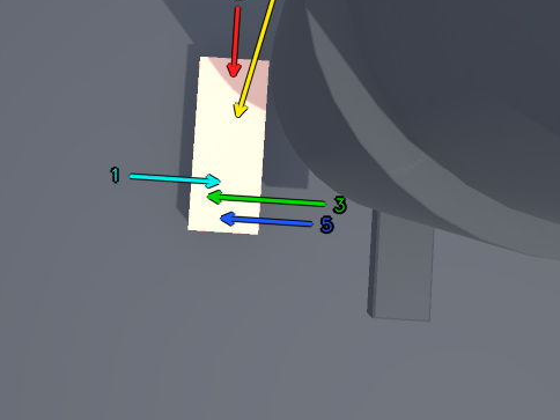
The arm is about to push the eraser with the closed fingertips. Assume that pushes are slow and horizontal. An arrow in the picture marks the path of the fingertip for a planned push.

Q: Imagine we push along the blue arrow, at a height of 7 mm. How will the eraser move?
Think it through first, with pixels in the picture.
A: The push goes from (310, 224) to (222, 218).
In the picture, it goes mostly left.
The center of mass is at (229, 145).
The push's line passes below the center of mass.
Pushing left, below the center of mass, turns it clockwise.
Answer: It slides, and turns clockwise by about 25° (seen from above).
